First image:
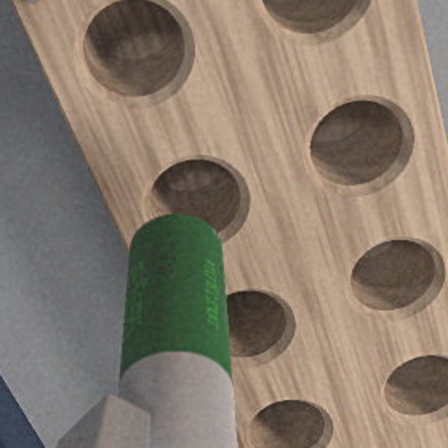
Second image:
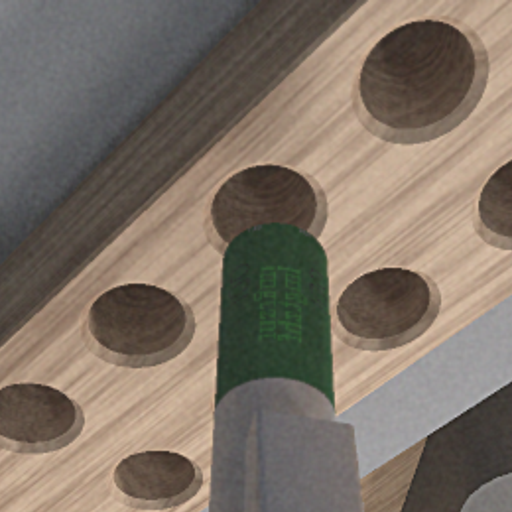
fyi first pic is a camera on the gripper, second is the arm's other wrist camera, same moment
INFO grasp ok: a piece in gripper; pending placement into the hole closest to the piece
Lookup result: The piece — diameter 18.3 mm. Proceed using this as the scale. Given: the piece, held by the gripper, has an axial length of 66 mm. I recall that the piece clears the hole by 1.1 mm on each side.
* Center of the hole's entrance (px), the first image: [195, 204]
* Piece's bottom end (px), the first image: [176, 250]
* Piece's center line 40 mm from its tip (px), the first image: [175, 409]
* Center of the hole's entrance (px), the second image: [265, 216]
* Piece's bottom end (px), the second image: [275, 264]
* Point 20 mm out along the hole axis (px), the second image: [278, 286]
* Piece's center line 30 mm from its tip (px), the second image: [274, 389]
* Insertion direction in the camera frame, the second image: [-0.13, -0.77, 0.62]
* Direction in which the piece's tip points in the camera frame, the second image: [0.00, -0.77, 0.64]
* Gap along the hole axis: 21.3 mm
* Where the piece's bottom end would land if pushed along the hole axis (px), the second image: [260, 190]
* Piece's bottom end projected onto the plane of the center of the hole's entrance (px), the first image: [169, 198]

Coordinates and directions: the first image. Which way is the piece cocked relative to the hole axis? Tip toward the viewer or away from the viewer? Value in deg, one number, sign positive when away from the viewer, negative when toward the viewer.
-5

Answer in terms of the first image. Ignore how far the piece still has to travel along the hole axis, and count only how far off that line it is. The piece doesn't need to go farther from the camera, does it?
Yes, it does.

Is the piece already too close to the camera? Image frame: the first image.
Yes
